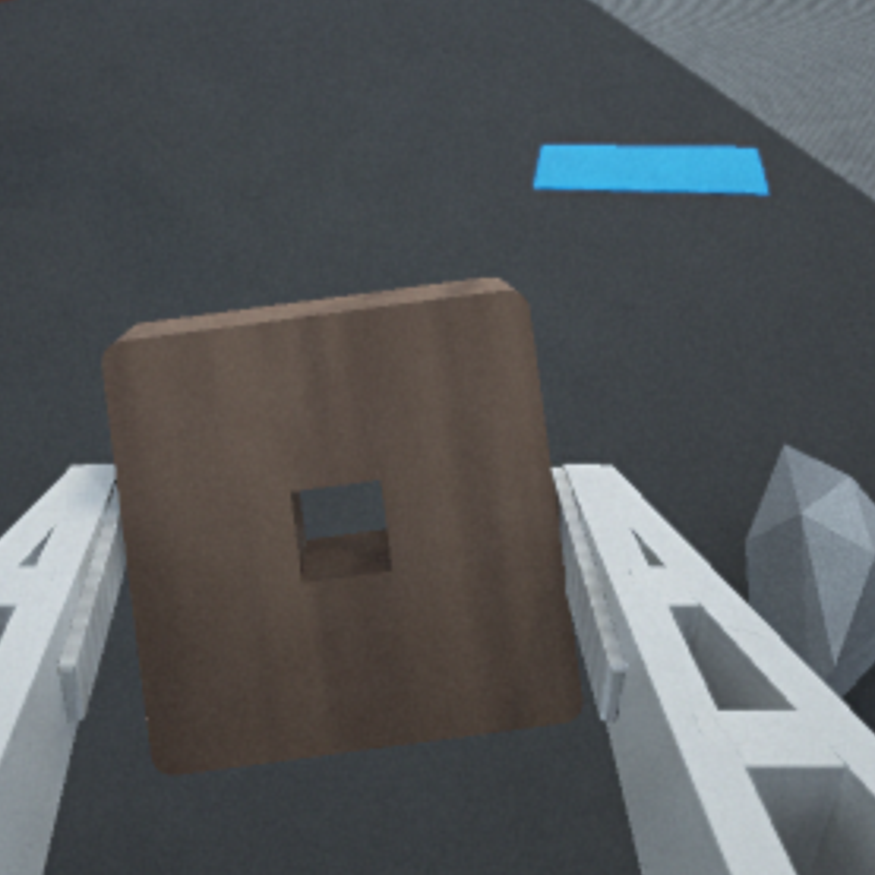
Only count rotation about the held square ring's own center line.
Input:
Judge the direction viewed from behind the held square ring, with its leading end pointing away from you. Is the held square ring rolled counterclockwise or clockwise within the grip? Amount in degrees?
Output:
Counterclockwise, 7.5°
